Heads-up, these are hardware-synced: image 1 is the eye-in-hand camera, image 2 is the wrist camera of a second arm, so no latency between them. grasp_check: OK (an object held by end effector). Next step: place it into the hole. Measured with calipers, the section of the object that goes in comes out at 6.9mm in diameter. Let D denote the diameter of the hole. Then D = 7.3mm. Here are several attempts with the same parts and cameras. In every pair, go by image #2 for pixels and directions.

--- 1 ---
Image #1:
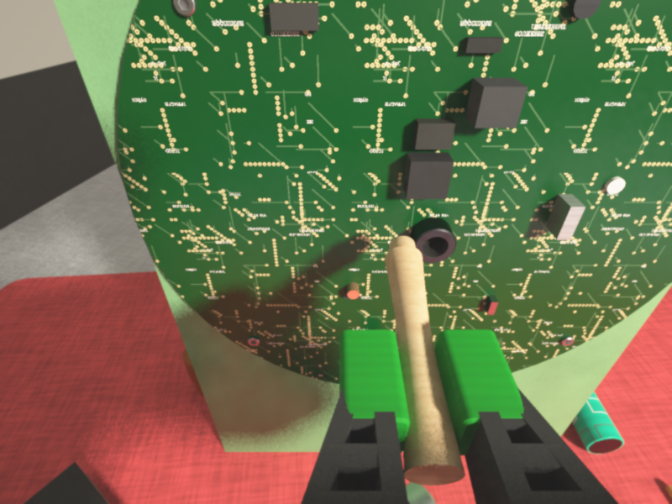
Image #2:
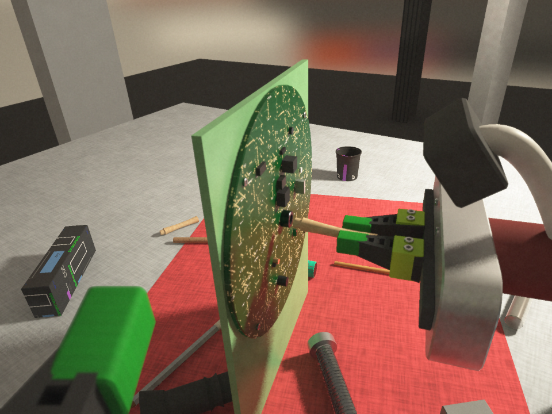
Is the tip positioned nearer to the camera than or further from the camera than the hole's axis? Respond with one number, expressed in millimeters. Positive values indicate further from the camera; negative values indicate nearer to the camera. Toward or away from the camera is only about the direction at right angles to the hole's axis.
-12

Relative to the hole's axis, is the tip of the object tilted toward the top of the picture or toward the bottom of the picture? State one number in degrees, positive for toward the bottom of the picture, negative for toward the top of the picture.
-5

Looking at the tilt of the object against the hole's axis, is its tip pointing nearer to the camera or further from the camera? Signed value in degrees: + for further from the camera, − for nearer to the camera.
0

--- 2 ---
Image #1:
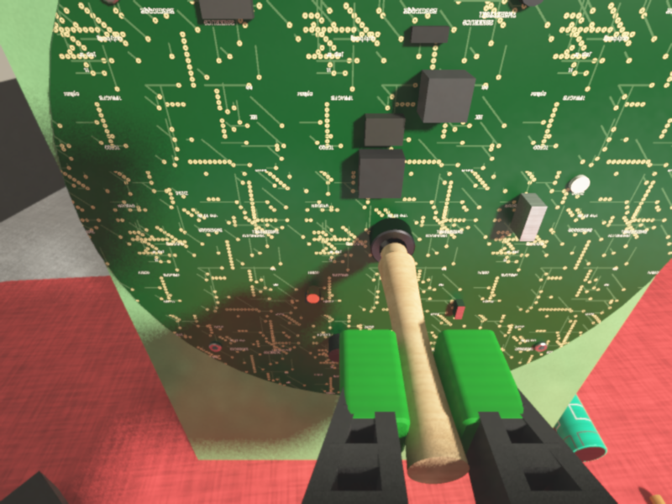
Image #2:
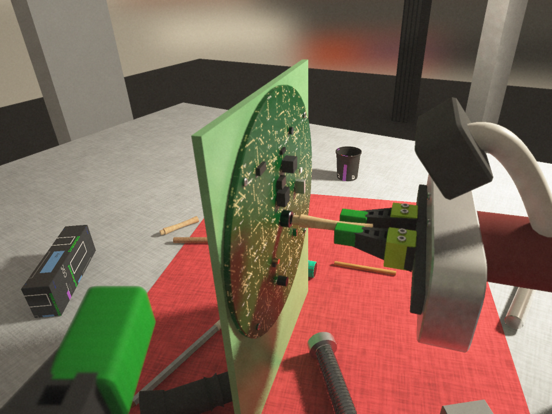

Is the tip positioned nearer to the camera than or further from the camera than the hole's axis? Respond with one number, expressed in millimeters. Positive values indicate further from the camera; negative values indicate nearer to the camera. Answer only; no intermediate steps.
0

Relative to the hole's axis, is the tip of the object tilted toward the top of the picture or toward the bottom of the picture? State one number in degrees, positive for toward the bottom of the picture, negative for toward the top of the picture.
0

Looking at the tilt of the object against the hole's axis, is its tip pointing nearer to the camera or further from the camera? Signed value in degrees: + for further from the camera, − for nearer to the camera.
0
